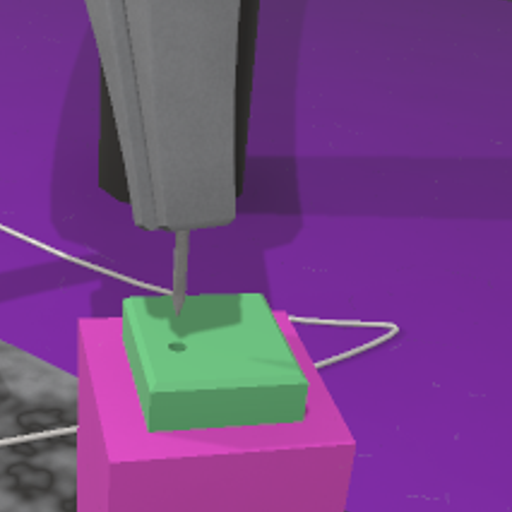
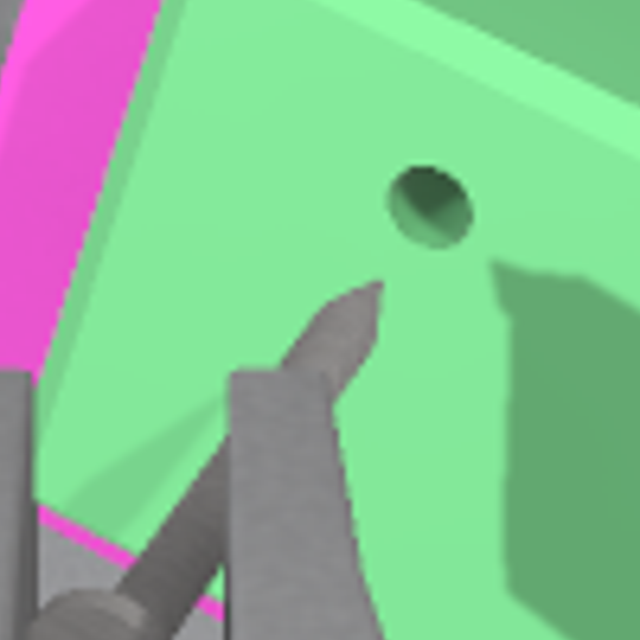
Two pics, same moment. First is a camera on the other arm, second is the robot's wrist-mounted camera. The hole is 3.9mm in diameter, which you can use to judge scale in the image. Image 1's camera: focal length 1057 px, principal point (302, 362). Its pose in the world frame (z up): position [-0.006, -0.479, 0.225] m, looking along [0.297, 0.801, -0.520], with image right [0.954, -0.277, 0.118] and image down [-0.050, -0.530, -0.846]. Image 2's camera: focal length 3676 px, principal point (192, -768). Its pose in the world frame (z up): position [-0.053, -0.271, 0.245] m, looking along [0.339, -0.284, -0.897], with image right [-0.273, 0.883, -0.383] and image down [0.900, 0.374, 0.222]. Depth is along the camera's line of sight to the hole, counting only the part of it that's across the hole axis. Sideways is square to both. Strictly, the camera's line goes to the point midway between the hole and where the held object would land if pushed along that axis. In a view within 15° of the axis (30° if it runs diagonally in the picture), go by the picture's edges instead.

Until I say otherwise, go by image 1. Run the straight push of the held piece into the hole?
Yes. It's lined up and straight, so push it straight in.
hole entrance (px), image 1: (177, 346)
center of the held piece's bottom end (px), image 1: (177, 316)
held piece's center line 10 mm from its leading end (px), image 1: (180, 273)
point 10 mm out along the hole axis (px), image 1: (180, 305)
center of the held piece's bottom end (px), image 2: (378, 282)
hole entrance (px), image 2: (429, 207)
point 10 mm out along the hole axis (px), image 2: (350, 320)
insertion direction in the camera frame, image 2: [0.38, -0.22, 0.90]
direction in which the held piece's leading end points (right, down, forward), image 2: [0.38, -0.22, 0.90]
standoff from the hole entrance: 7.4 mm
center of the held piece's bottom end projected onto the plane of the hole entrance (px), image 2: (436, 201)
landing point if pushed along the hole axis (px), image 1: (175, 346)
